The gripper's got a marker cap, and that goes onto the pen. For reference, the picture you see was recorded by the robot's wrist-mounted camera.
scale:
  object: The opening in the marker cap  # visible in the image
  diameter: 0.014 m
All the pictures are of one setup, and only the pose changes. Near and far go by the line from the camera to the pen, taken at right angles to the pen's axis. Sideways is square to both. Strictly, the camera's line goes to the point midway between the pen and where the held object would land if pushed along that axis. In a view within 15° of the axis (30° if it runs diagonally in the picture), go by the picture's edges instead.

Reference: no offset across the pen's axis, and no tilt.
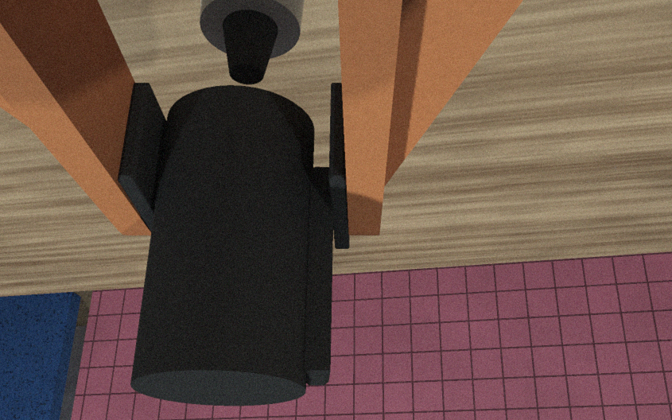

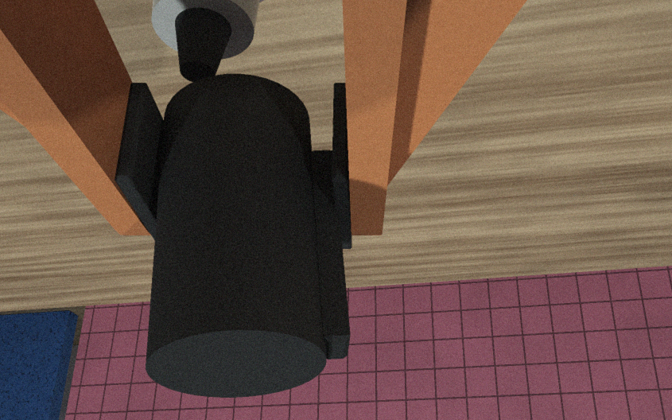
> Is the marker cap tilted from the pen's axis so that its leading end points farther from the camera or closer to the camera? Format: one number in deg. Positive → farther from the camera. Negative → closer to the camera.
+7
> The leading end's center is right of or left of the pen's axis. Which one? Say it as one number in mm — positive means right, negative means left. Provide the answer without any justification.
+5.2
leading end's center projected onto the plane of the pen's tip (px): [241, 83]

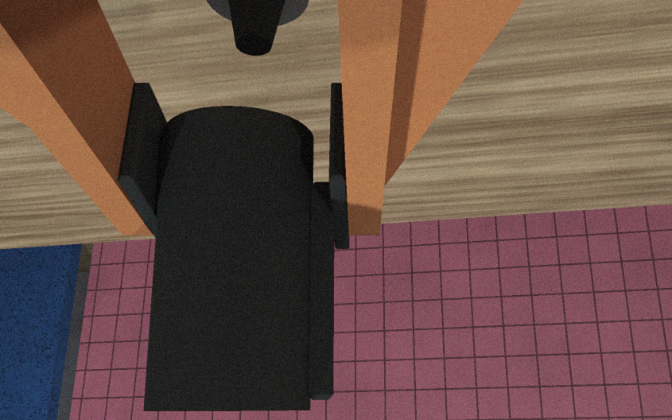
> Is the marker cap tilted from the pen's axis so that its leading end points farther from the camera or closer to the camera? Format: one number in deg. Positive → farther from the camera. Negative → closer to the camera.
-6
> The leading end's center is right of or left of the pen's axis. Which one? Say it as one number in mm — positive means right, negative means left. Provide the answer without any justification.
-0.9
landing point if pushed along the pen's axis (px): [244, 60]

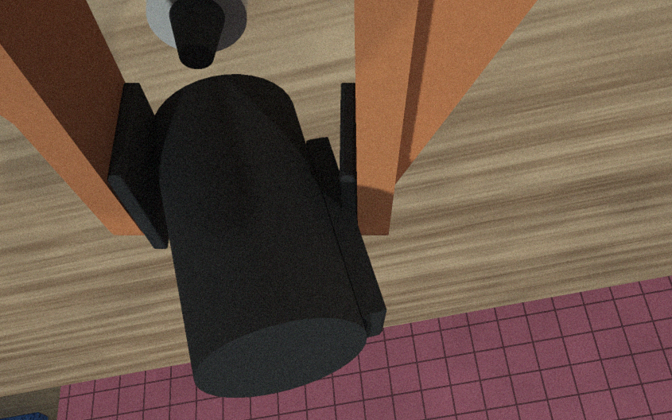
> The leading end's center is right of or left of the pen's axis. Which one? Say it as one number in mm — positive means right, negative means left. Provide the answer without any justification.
+3.3
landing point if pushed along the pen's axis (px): [224, 70]

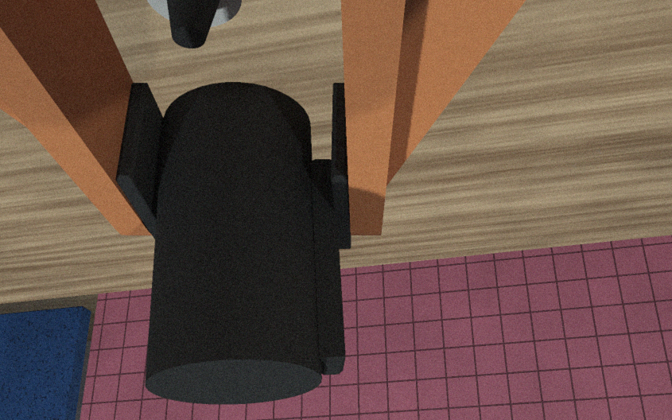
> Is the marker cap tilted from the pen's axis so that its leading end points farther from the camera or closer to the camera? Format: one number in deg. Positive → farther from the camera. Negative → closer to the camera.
+2
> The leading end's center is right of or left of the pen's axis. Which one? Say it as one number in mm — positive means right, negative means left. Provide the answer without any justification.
+6.5
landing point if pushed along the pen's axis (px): [243, 36]

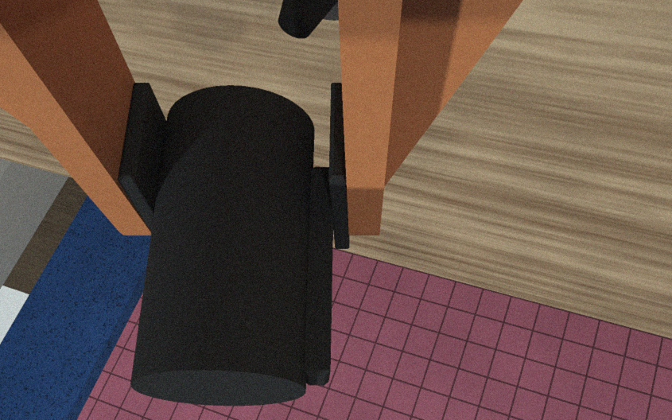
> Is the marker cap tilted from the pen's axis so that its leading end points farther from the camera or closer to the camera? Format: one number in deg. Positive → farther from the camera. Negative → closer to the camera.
+8
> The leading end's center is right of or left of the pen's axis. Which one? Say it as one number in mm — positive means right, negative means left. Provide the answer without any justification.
-0.1
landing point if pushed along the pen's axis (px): [286, 39]

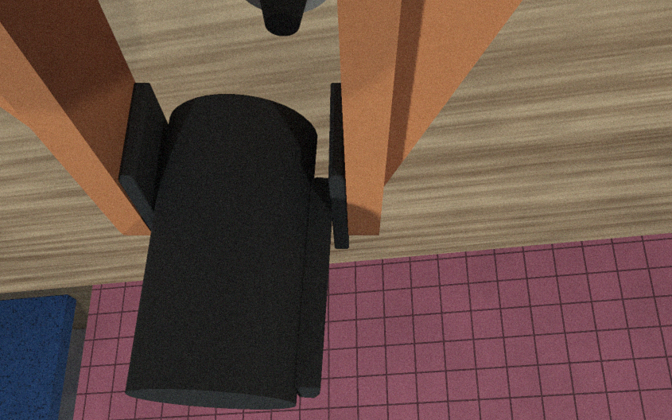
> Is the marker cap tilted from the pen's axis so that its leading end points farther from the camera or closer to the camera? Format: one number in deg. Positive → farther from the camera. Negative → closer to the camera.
-5
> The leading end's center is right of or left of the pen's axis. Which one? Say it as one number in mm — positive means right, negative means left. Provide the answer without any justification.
-3.7
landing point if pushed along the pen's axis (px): [249, 42]

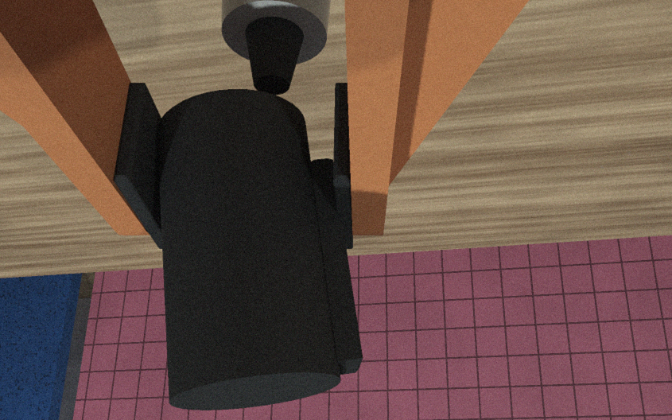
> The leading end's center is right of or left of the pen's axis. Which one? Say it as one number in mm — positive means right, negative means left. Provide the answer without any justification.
-4.0
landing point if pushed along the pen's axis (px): [235, 97]
